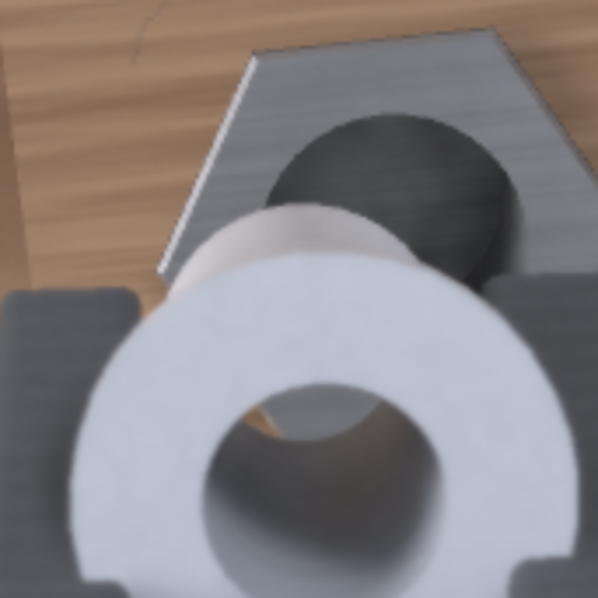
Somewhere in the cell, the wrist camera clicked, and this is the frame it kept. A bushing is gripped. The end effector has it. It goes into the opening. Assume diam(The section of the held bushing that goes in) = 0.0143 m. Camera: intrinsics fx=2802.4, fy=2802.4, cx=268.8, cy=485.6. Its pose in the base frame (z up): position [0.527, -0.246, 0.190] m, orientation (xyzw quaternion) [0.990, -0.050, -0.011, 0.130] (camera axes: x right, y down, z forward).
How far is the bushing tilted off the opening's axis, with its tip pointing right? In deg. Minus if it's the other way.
-1
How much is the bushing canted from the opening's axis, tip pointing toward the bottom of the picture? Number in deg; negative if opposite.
2
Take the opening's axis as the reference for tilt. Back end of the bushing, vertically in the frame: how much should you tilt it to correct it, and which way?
2°, down
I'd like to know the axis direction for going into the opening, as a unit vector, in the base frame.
[0.00, 0.00, -1.00]
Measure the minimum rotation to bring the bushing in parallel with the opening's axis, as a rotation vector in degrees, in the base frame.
[2, -1, 0]
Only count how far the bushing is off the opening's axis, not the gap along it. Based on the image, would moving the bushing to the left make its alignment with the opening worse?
Yes
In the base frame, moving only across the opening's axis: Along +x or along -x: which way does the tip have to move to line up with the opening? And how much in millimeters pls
+x, 5 mm
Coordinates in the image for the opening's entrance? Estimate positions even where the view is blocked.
(393, 250)
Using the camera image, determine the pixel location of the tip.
(302, 348)
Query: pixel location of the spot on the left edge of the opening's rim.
(257, 249)
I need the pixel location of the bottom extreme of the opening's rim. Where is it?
(391, 382)
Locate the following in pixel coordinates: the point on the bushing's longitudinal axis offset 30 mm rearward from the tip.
(322, 486)
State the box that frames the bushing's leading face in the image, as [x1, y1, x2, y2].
[158, 204, 446, 488]
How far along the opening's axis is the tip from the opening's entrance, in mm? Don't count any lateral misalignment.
Can't tell exactly when looking along the axis: probably 21 to 38 mm. A look from the side would help.
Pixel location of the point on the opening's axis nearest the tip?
(411, 343)
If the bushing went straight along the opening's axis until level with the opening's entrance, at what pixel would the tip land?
(301, 254)
